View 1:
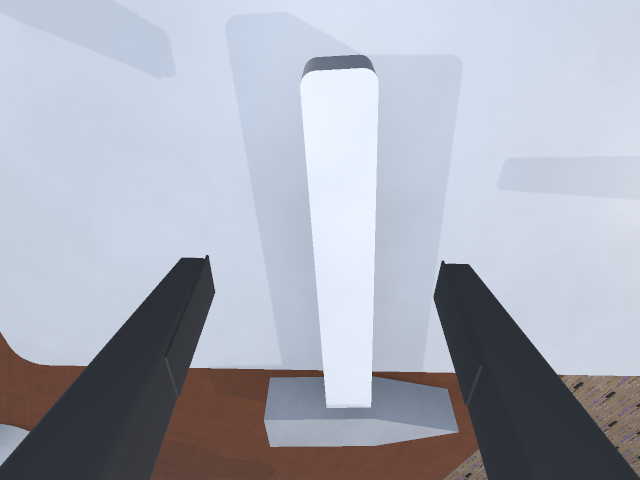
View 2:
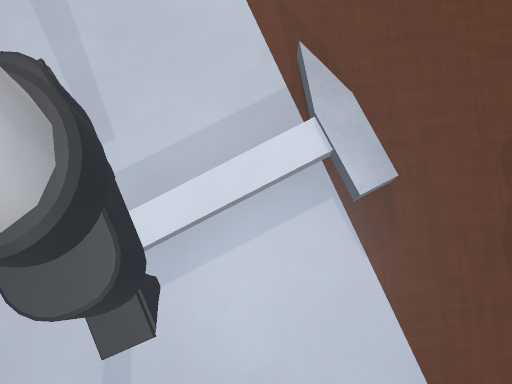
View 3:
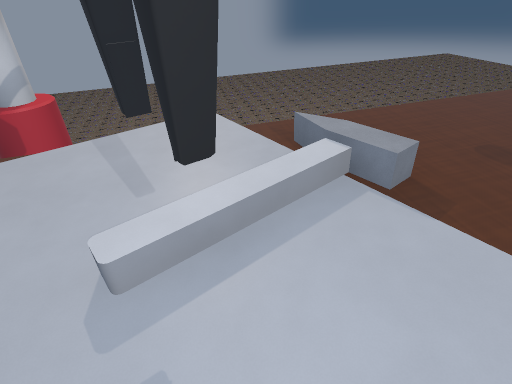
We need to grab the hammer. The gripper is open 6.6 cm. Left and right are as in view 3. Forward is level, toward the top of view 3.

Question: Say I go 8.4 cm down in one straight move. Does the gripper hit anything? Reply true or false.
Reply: true
